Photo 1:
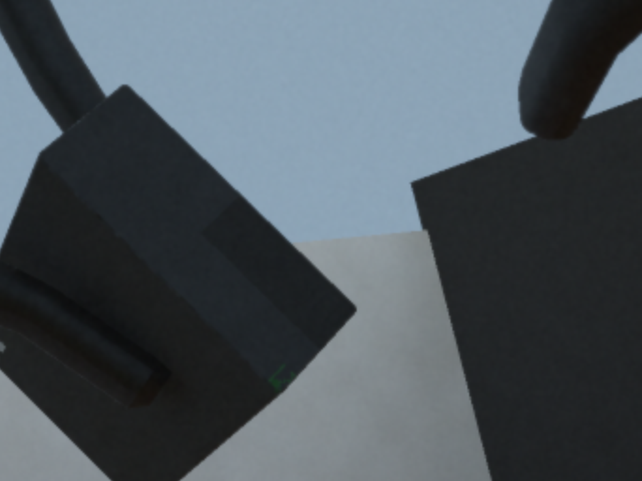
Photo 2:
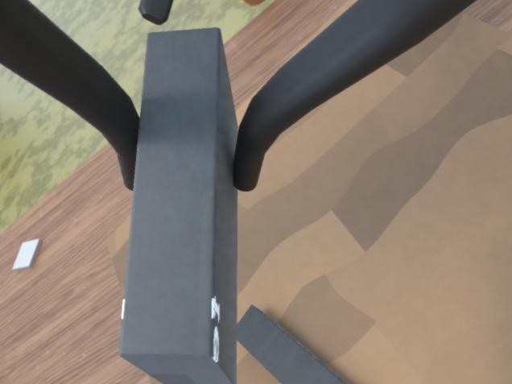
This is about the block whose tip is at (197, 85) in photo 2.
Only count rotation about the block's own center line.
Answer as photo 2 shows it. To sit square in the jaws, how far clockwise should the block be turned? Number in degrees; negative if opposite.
+10
